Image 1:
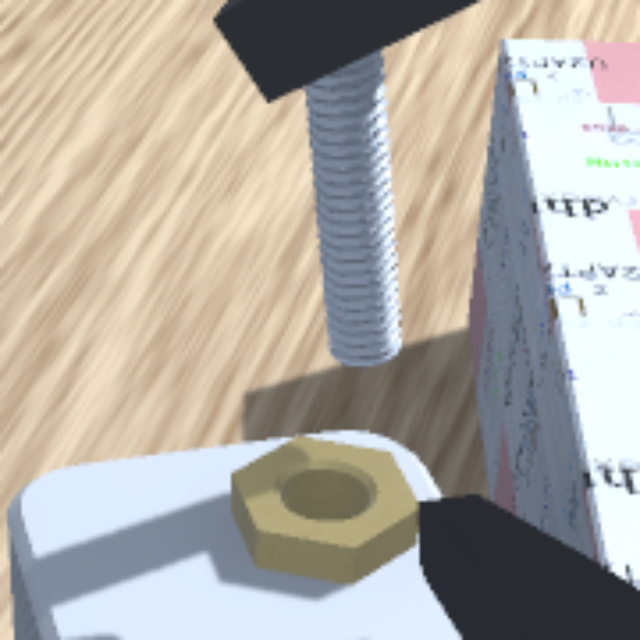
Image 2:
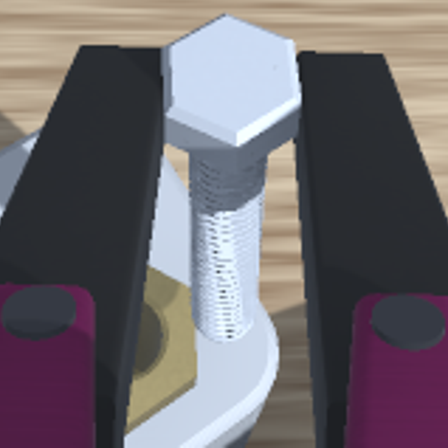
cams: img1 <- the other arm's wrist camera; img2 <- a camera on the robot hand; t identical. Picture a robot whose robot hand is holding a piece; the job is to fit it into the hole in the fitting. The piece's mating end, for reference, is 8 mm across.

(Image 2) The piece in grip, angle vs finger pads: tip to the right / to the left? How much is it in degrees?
0°
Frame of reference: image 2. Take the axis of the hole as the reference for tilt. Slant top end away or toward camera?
toward
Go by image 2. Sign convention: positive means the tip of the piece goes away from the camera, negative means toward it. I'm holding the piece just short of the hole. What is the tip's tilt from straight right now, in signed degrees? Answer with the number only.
-6
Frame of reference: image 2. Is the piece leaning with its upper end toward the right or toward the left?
Its upper end is leaning toward the left.
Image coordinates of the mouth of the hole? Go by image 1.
(325, 489)
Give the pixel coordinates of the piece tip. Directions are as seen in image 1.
(365, 347)
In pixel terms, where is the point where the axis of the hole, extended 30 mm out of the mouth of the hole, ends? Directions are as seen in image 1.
(343, 237)
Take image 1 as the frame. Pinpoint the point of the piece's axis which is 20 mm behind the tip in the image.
(352, 181)
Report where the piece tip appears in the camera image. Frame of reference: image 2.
(223, 310)
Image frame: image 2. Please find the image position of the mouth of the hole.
(124, 334)
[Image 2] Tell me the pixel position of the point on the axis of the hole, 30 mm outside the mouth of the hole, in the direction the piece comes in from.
(133, 248)
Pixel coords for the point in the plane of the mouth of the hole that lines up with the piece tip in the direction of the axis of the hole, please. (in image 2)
(215, 338)
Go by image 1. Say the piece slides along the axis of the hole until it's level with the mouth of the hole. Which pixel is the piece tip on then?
(358, 432)
